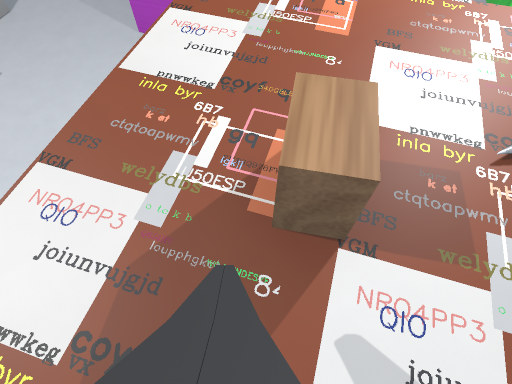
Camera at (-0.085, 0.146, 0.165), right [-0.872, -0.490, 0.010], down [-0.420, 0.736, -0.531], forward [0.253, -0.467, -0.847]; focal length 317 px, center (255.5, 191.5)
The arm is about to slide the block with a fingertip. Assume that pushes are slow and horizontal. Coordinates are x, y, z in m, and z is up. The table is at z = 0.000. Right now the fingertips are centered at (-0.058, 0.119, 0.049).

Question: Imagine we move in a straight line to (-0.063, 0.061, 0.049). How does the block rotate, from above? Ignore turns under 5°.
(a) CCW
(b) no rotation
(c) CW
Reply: b

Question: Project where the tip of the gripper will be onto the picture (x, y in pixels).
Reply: (303, 168)

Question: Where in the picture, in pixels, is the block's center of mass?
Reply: (321, 159)

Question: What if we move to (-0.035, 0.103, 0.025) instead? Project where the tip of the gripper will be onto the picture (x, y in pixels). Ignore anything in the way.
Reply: (206, 237)

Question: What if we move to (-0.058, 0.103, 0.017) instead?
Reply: (248, 264)
